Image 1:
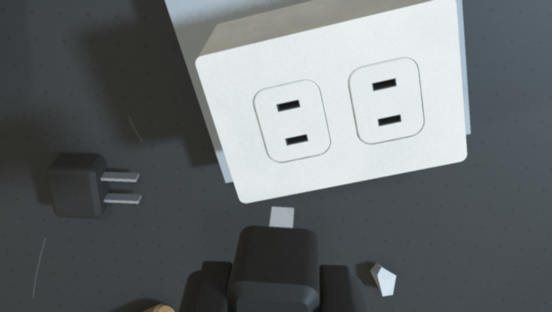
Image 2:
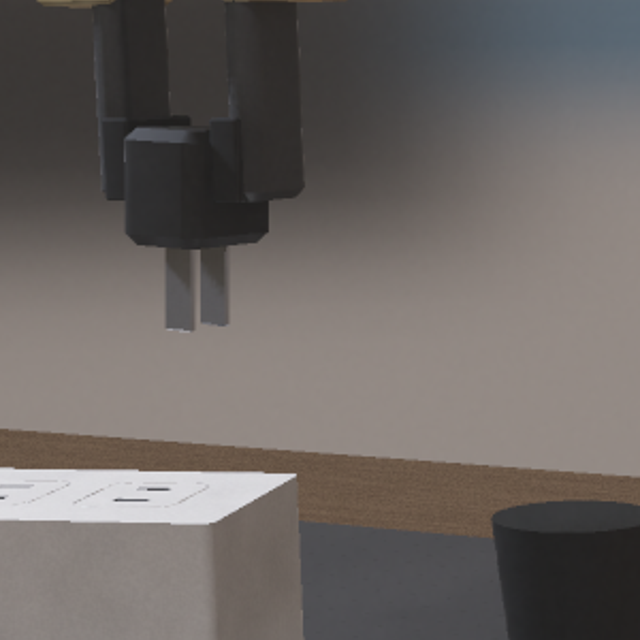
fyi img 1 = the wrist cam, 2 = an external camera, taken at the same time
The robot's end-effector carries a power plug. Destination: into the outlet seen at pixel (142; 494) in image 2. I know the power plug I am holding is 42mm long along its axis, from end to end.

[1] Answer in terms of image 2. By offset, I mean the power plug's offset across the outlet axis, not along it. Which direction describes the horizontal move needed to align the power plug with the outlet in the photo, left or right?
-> Left

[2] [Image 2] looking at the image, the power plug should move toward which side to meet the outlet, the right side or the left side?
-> the left side

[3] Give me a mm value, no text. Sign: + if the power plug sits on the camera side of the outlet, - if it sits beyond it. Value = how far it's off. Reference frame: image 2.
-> -13.5

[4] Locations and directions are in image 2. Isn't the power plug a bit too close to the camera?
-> No

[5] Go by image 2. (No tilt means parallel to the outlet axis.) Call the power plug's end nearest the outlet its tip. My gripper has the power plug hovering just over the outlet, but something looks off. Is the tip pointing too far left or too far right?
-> Too far left.
